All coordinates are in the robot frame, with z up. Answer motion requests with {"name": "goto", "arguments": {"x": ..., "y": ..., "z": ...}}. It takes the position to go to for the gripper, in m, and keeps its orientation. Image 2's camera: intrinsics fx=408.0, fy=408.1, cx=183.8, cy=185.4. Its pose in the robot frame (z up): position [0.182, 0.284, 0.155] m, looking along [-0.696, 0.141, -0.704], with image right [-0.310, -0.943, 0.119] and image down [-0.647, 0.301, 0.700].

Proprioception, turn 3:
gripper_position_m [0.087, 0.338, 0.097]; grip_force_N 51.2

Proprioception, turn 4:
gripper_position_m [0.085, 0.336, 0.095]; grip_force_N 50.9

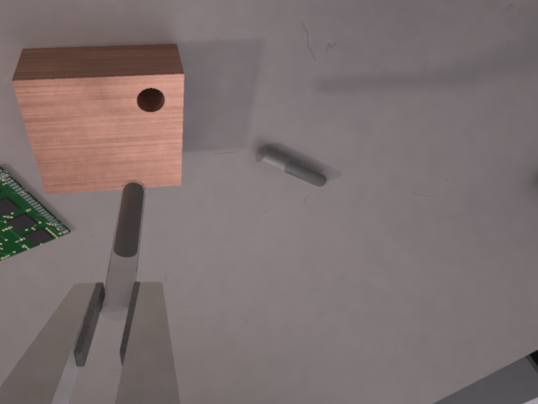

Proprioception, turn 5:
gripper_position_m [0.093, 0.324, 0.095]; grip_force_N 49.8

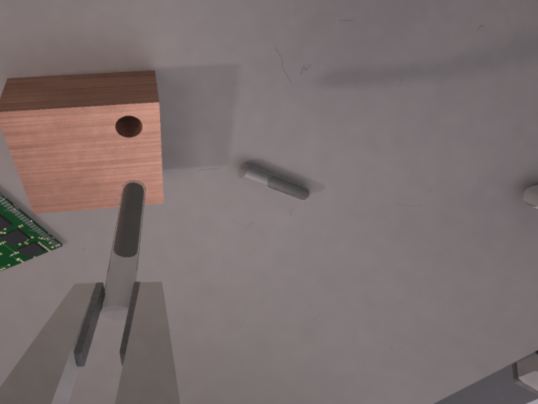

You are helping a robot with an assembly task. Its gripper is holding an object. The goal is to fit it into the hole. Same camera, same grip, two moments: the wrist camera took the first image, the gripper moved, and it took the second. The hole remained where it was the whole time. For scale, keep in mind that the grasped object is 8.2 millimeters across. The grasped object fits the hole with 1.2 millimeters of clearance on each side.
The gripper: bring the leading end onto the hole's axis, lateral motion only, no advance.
{"name": "goto", "arguments": {"x": 0.094, "y": 0.325, "z": 0.095}}
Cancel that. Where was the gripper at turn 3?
[0.087, 0.338, 0.097]
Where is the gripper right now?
[0.093, 0.324, 0.095]
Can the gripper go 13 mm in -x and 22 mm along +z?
{"name": "goto", "arguments": {"x": 0.080, "y": 0.324, "z": 0.117}}
